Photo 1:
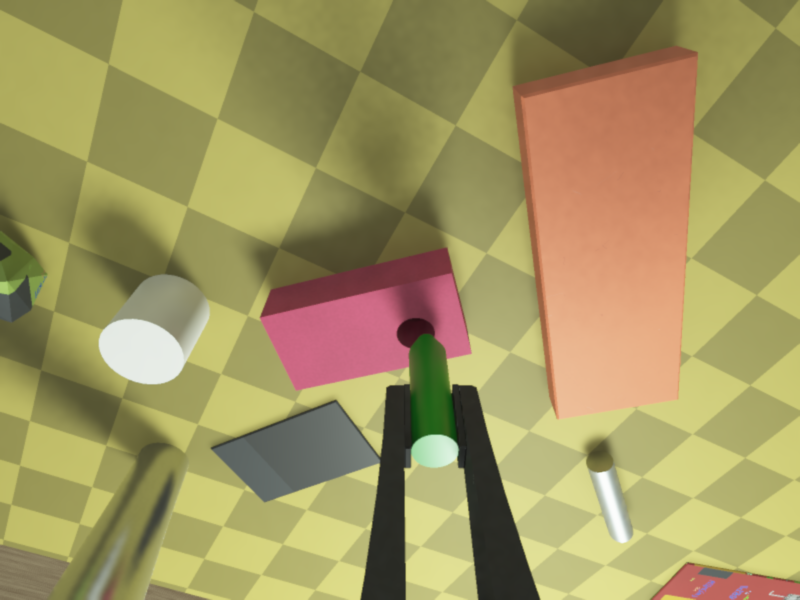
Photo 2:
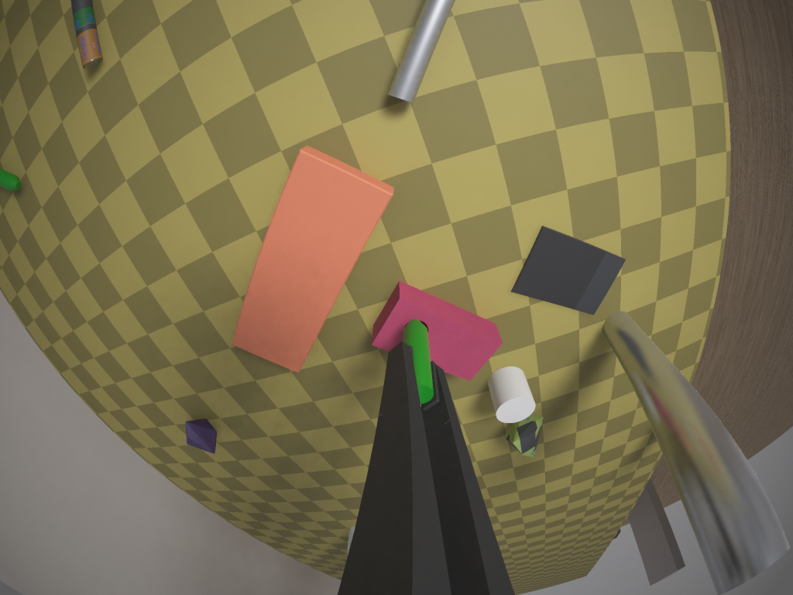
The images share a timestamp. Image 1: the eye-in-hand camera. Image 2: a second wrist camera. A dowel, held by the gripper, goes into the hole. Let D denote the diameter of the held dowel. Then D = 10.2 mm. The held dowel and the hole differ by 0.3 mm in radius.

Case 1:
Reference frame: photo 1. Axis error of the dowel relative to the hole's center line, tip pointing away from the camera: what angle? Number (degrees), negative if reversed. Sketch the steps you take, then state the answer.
If it were straight, the dowel would be seen about 37° from end-on
It's seen about 37° from end-on
Its rear end leans 37 - 37 = 0°
So: 0
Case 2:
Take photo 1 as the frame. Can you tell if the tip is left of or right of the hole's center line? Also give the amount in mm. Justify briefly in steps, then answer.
Tip at (426, 340), hole at (415, 333)
Gap along the axis ≈ 0.2 mm
Pushed straight in, it lands at (426, 340)
Its miss has a component of 10.2 px right
Scale that way ≈ 3.58 px/mm
Offset = 10.2 / 3.58 = 2.8 mm
So: right, 2.8 mm
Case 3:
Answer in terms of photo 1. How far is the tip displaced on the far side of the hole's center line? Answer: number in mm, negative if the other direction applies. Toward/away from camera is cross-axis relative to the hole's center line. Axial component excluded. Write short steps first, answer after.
Photo 1: tip at (426, 340), hole at (415, 333)
Photo 2: tip at (414, 323), hole at (416, 330)
Let g be the gap along the axis, d the offset away from photo 1's camera, and s the offset to the right in photo 1
s ≈ 2.9 mm
In photo 1 it looks 2.1 mm out along the axis: 0.59 g + 0.81 d - 0.01 s = 2.1
In photo 2 it looks -2.9 mm out along the axis: 0.62 g - 0.57 d - 0.54 s = -2.9
Solving: g = 0.2 mm, d = 2.5 mm
So: 2.5
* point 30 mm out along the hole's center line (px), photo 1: (418, 410)
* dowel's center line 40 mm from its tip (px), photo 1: (434, 451)
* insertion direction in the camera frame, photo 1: [0.00, -0.54, 0.84]
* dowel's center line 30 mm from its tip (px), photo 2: (417, 373)
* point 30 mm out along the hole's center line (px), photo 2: (419, 380)
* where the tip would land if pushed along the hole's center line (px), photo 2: (414, 323)
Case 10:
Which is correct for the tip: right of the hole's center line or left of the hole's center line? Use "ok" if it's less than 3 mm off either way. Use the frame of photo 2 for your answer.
ok
